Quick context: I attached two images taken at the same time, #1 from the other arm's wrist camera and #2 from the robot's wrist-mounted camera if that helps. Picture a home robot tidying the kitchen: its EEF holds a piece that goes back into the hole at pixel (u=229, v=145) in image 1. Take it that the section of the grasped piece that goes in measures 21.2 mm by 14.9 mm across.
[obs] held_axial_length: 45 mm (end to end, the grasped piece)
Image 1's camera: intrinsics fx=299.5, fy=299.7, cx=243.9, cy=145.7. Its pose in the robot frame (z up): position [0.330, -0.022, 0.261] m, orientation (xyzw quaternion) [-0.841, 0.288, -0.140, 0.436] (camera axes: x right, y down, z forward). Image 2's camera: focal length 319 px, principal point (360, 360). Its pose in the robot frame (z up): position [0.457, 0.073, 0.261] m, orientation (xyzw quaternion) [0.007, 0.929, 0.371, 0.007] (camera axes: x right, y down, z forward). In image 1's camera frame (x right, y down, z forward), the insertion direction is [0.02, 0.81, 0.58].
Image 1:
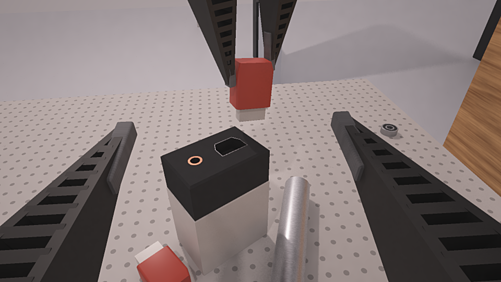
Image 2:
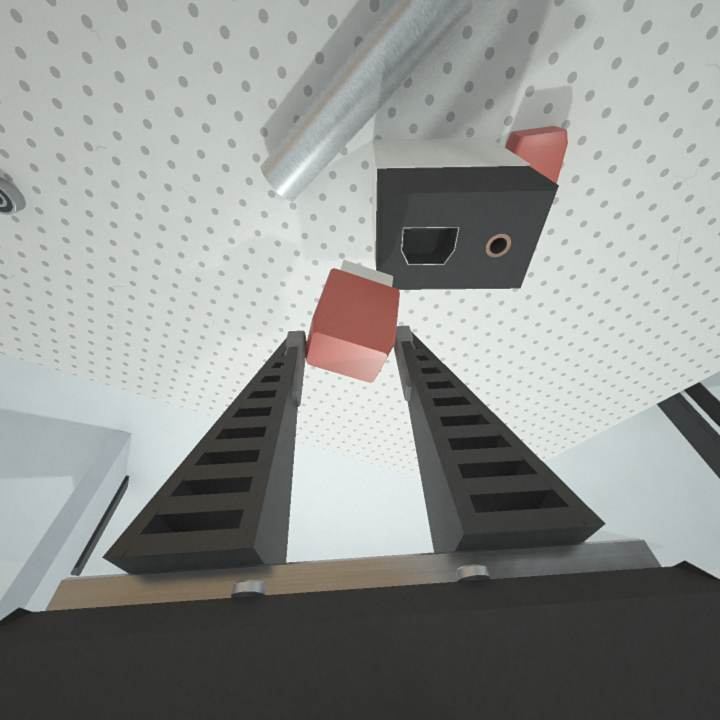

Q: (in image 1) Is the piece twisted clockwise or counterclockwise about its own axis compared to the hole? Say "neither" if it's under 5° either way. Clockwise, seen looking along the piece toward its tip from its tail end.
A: Clockwise

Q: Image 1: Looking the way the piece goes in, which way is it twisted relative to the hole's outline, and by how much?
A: Clockwise, 17°

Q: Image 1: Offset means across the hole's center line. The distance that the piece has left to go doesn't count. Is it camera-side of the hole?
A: No.

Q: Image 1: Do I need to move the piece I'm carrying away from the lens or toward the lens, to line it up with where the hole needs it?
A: I need to move it toward the lens.

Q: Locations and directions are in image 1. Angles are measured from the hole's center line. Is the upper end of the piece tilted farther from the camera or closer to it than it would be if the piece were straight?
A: farther

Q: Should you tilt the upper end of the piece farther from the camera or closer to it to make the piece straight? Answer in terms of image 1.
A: closer

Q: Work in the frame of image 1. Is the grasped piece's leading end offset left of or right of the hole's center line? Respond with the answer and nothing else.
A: Right

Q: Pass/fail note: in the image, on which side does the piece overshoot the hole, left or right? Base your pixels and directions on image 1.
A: Right

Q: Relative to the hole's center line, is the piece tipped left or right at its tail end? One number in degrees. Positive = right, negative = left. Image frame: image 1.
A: 4

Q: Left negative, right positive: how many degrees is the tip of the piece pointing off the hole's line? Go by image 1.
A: -4°
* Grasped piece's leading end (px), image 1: (248, 117)
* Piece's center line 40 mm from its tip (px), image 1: (251, 66)
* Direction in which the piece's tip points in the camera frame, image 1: [-0.05, 0.89, 0.46]
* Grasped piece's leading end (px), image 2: (363, 282)
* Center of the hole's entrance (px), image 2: (428, 246)
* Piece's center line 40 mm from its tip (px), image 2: (347, 349)
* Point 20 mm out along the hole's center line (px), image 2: (436, 269)
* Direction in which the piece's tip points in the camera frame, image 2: [0.14, -0.73, 0.67]
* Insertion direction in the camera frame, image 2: [0.01, -0.69, 0.73]
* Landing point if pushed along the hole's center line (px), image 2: (363, 271)
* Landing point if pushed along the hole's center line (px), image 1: (248, 127)
